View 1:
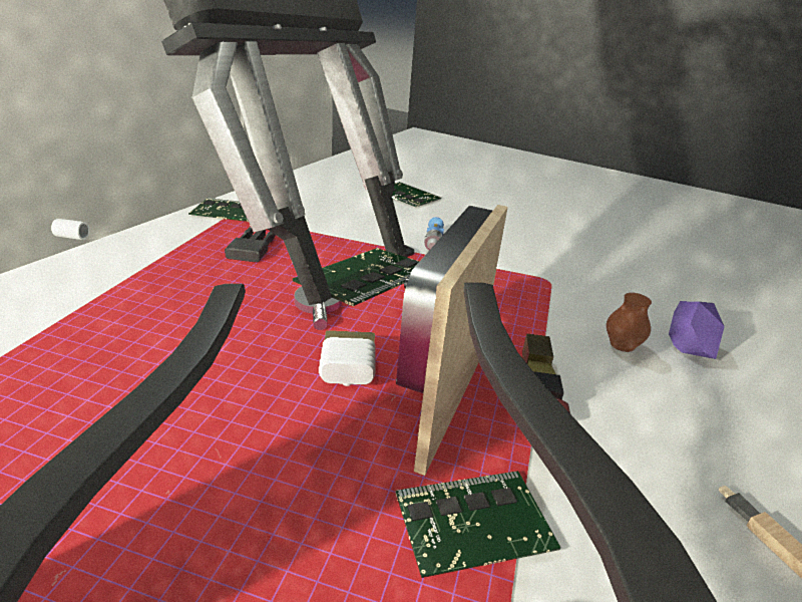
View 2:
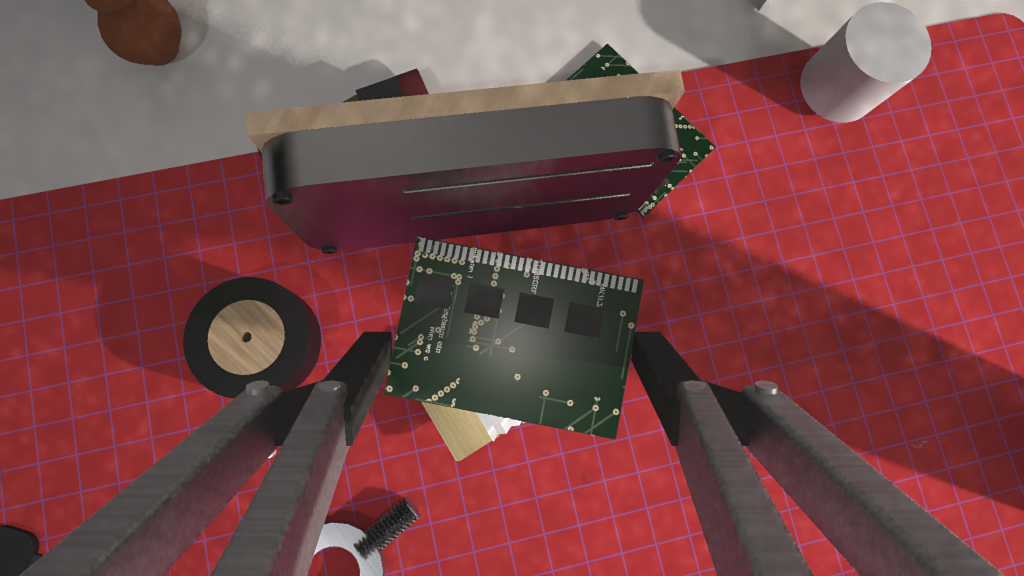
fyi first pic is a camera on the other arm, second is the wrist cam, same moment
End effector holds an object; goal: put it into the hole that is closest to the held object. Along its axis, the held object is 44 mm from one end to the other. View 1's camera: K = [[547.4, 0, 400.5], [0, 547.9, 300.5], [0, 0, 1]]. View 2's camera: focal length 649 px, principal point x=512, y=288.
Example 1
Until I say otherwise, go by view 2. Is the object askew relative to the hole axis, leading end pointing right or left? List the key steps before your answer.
Leading end at x=530, y=258
30 mm back along its center line: x=509, y=364
If it were straight, that would be at x=545, y=365
The difference has a component of 35.7 px left
At about 3.67 px/mm, that's 35.7 / 3.67 = 9.7 mm
Its tail end leans asin(9.7 / 30) = 19° that way, so its leading end points right
Answer: Right
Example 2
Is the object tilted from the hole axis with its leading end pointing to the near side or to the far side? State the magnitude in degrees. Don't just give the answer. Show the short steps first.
If it were straight, the object would be seen about 78° from end-on
It's seen about 82° from end-on
Its tail end leans 82 - 78 = 4° to the far side, so its leading end points to the near side
Answer: Near side, 4°
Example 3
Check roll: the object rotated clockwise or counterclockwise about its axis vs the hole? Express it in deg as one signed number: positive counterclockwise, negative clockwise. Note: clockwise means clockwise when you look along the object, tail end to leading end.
+3
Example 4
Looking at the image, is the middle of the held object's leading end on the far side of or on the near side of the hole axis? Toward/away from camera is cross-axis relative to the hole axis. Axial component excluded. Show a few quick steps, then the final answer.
View 2: leading end at x=530, y=258, hole at x=523, y=205
View 1: leading end at x=398, y=285, hole at x=428, y=307
Let g be the gap along the axis, d the offset away from view 2's camera, and s the offset to the right in view 2
s ≈ -0.2 mm
In view 2 it looks 14.6 mm out along the axis: 0.96 g + 0.29 d = 14.6
In view 1 it looks -6.9 mm across the axis (down is positive): 0.9 d + 0.43 s = -6.9
Solving: g = 17.5 mm, d = -7.6 mm
Answer: Near side
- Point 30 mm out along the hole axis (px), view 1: x=374, y=292
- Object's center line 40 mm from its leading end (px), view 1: x=342, y=265
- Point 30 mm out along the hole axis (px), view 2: x=537, y=305
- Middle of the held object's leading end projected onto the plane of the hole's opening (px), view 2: x=521, y=198
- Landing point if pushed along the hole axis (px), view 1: x=430, y=293
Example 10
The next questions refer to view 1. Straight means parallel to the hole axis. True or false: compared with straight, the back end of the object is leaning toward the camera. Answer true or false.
false
